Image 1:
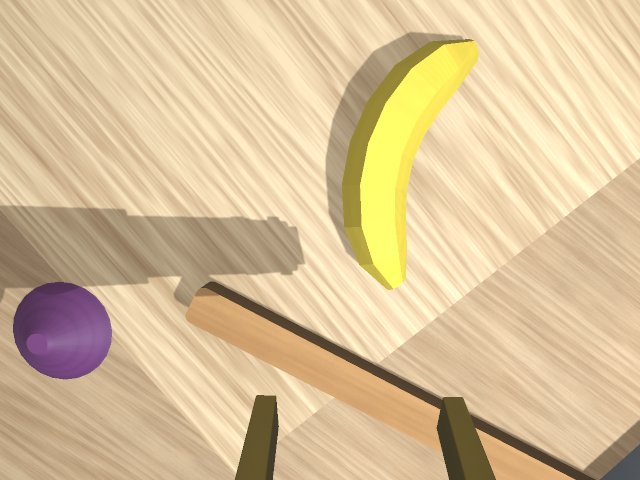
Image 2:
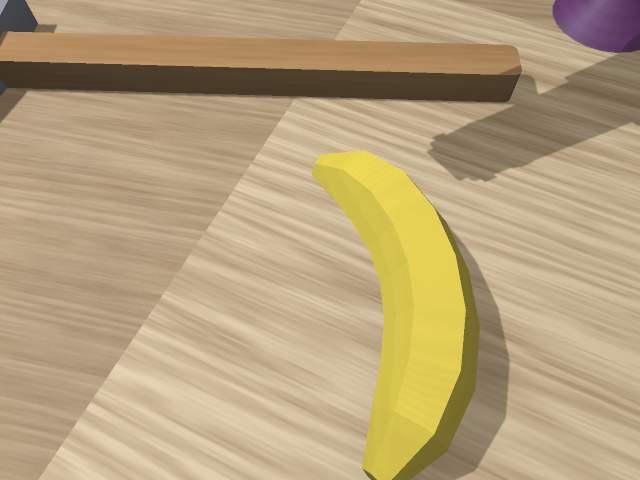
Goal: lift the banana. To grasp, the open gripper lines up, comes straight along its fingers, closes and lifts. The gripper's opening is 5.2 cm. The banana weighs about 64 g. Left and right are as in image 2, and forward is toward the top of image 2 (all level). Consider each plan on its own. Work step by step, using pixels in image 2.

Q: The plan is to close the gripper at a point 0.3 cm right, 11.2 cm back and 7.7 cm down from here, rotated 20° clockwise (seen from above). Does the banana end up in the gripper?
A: Open fingertips: [286, 343] and [446, 330]
Their height above the table: 1.8 cm
Way in: a finger hits the banana at [445, 282].
Answer: No.

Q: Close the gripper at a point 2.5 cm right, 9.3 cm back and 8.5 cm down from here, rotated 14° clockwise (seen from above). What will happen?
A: Open fingertips: [355, 306] and [495, 279]
Their height above the table: 0.9 cm
Way in: clear.
The fingers overlap it by 2.4 cm from their tips.
Width at the pads: 3.2 cm
Once gripped, the pads press on it about 5° from head-on.
Weight: about 64 g
Center of mass: [405, 280]
The pads can hold that.
Answer: It's held firmly, and lifts cleanly.

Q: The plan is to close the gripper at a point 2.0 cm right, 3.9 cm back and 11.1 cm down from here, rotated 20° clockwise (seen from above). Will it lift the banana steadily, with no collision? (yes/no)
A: Open fingertips: [335, 211] and [449, 203]
Their height above the table: -1.7 cm
Way in: a finger hits the banana at [335, 155].
Answer: no

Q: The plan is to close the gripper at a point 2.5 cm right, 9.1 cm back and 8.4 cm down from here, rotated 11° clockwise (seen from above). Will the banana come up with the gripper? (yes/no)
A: Open fingertips: [356, 303] and [494, 270]
Their height above the table: 1.1 cm
Way in: clear.
The fingers overlap it by 2.2 cm from their tips.
Width at the pads: 3.3 cm
Once gripped, the pads press on it about 15° from head-on.
Weight: about 64 g
Center of mass: [405, 280]
The pads can hold that.
Answer: yes

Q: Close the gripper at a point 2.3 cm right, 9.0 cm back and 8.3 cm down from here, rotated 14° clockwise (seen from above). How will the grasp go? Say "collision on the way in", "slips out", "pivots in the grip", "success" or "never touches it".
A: Open fingertips: [349, 296] and [490, 270]
Their height above the table: 1.1 cm
Way in: clear.
The fingers overlap it by 2.2 cm from their tips.
Width at the pads: 3.2 cm
Once gripped, the pads press on it about 10° from head-on.
Weight: about 64 g
Center of mass: [405, 280]
The pads can hold that.
Answer: success

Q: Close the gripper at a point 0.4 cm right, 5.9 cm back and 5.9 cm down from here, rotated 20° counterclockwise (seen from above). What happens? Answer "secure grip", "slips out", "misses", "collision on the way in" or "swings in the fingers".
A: Open fingertips: [315, 214] and [417, 129]
Their height above the table: 3.6 cm
Way in: clear.
Between the pads: nothing. They close 0.8 cm short of it.
Answer: misses
